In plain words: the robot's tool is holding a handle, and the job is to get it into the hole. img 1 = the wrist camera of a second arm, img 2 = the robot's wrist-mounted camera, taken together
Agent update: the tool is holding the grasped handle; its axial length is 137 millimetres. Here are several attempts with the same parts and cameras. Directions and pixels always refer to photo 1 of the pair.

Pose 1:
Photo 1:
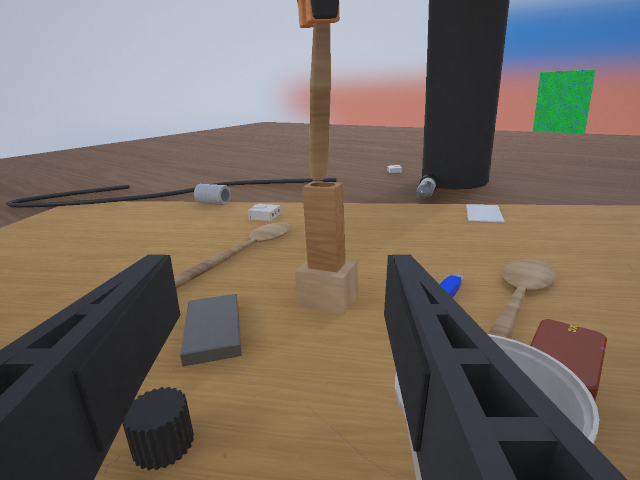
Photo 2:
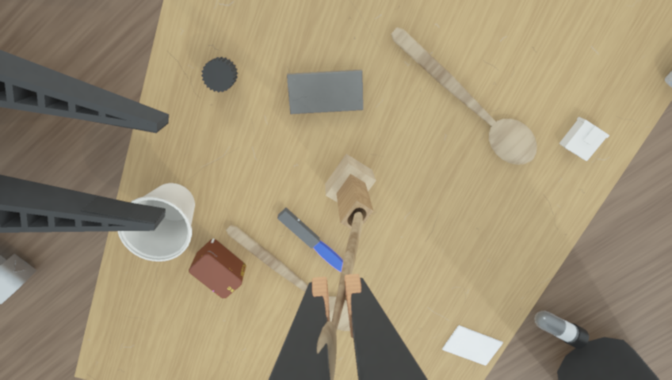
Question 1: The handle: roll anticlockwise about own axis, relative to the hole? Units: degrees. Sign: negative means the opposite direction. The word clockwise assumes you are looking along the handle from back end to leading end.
+38

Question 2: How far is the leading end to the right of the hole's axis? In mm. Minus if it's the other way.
-2

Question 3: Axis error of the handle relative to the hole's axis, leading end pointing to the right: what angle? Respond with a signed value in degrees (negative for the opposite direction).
-4

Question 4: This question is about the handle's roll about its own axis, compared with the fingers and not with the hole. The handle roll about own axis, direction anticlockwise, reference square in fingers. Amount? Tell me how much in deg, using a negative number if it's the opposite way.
0

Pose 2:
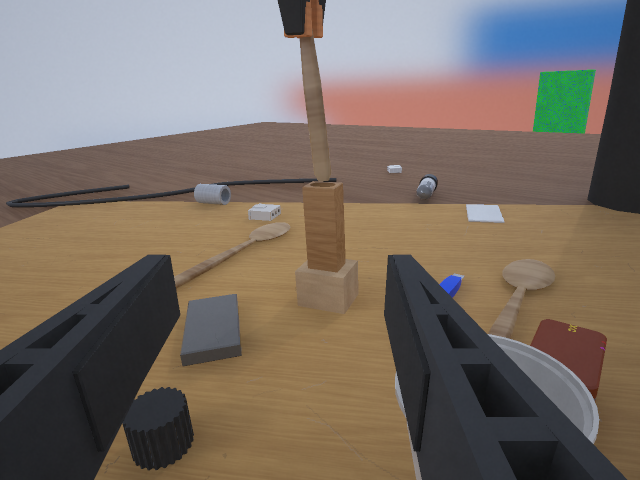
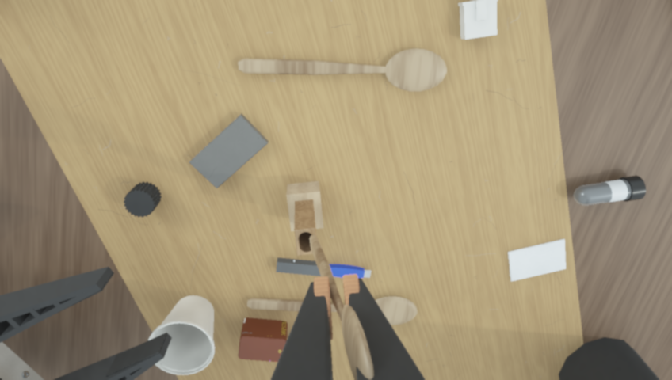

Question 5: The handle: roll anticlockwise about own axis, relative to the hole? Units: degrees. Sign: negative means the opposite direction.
0

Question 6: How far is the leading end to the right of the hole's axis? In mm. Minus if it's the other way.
+1

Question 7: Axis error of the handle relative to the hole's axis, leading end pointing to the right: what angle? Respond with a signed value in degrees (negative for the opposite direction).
+4

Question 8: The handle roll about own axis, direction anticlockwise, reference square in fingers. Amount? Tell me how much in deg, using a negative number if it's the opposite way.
+1

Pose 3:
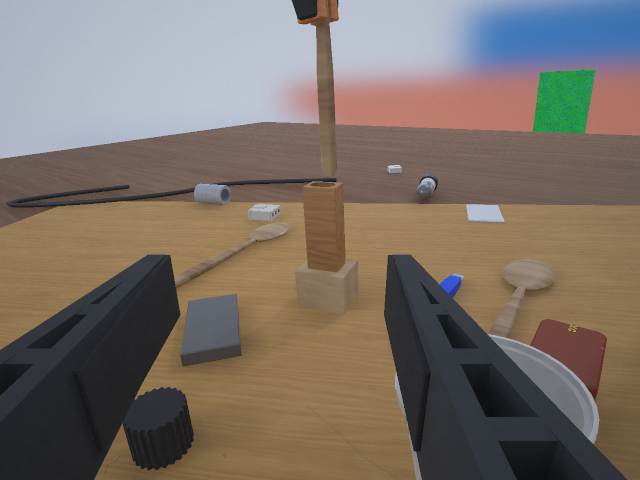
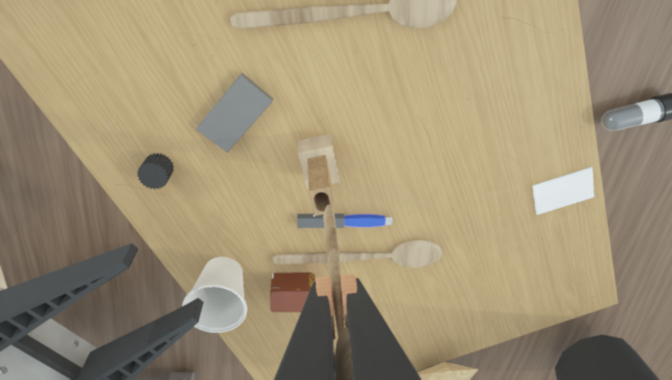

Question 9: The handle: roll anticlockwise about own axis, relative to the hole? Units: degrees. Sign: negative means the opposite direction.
-25

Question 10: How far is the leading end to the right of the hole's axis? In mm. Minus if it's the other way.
+4

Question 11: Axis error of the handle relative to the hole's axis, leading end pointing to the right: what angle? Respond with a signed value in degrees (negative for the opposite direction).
0

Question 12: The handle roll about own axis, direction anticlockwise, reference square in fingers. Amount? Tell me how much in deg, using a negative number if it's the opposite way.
-18
